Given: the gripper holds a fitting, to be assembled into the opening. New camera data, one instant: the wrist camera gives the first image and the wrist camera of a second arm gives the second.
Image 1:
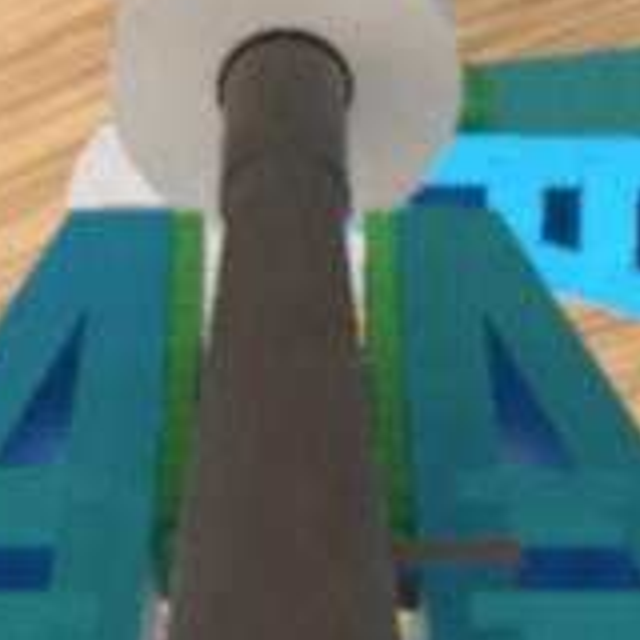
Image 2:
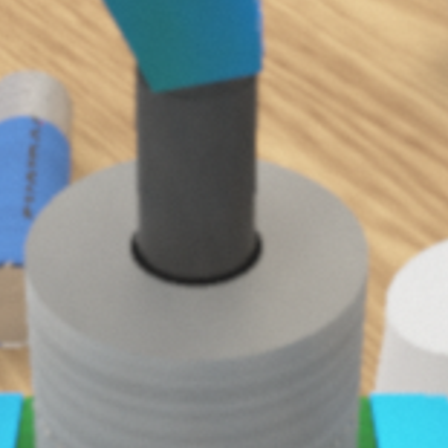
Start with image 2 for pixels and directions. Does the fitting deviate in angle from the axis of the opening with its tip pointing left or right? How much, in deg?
0°
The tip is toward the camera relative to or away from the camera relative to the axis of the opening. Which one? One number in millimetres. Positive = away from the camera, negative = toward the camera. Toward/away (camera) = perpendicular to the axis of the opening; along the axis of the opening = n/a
0.0
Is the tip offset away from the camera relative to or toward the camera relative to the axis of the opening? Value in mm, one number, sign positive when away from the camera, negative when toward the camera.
0.0
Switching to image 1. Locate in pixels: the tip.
(284, 90)
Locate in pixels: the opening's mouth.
(284, 89)
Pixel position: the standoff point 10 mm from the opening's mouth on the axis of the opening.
(284, 194)
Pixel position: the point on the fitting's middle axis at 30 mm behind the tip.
(284, 483)
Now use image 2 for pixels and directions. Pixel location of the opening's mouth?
(196, 245)
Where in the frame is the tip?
(196, 243)
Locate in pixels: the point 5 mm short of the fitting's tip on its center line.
(196, 164)
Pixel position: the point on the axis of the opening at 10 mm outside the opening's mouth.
(196, 83)
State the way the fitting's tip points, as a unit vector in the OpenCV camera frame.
[0.00, 0.88, 0.47]
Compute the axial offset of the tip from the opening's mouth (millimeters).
0.2 mm
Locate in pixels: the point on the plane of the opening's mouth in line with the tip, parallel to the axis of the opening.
(196, 245)
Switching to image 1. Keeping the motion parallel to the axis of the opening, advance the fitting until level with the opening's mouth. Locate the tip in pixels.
(284, 89)
